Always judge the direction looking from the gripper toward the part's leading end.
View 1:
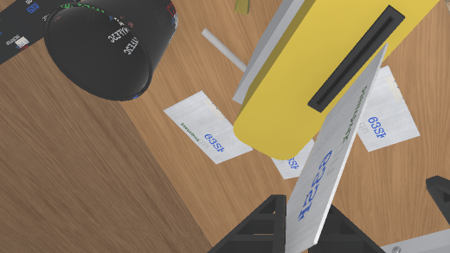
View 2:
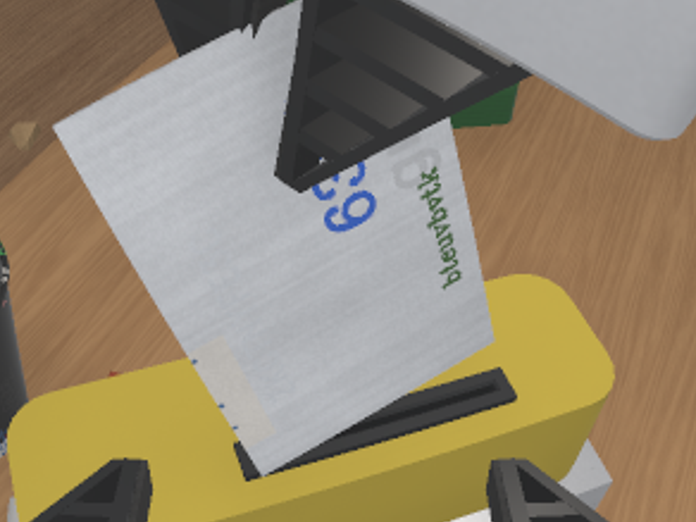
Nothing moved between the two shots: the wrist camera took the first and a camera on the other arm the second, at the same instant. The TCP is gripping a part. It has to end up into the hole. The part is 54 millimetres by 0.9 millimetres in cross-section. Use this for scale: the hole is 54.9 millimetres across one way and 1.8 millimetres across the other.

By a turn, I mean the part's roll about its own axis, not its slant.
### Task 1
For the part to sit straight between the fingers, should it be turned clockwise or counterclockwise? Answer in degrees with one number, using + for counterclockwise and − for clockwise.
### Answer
22.8
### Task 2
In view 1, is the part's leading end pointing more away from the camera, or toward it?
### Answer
Away
